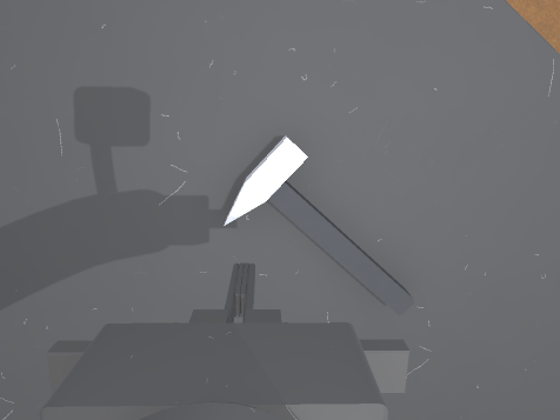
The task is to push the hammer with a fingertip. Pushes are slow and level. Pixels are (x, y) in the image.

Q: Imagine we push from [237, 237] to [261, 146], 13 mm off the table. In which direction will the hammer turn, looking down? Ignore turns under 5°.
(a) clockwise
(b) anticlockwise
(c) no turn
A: a
